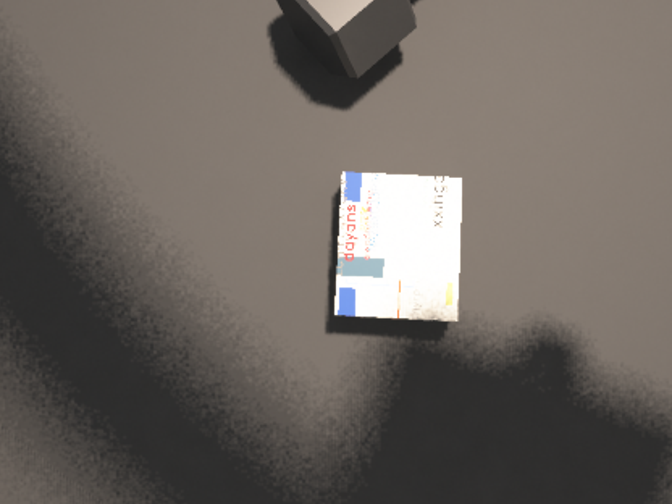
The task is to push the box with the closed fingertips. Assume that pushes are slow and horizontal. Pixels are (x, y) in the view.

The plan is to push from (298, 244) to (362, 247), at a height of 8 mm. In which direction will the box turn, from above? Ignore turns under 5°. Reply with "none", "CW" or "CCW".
none
